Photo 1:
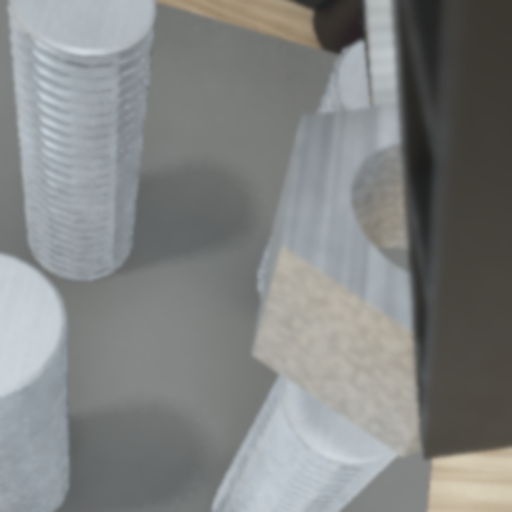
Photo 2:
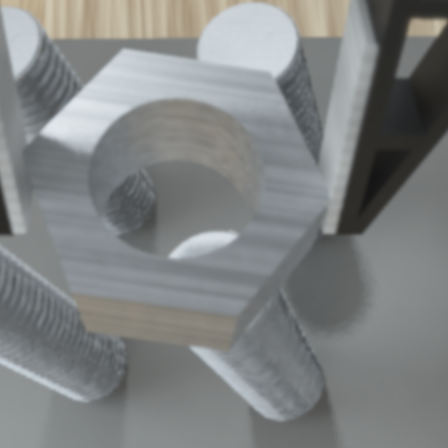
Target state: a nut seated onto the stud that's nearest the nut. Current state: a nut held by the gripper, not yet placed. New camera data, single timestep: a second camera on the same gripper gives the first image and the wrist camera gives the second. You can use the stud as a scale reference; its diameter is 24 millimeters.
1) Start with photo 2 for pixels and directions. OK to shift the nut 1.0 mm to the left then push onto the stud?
Not yet. Swing the nut's tail end 16° to the left, pivoting on its leading end. Then make that move, and push it straight on.
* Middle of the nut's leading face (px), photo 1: (406, 316)
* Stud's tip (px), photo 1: (355, 391)
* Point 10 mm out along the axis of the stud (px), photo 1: (371, 370)
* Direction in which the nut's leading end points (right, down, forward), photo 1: [-0.35, 0.63, 0.70]
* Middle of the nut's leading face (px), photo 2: (177, 228)
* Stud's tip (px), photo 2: (212, 284)
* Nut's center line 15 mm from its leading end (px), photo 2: (177, 190)
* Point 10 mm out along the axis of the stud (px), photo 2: (199, 267)
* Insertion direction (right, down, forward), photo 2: [0.20, 0.37, 0.91]
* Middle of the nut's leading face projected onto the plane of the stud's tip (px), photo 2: (217, 283)
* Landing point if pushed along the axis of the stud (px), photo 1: (355, 386)

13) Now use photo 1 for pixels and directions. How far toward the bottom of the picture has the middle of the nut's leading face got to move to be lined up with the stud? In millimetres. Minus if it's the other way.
1.0

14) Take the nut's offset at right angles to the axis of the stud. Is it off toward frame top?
Yes
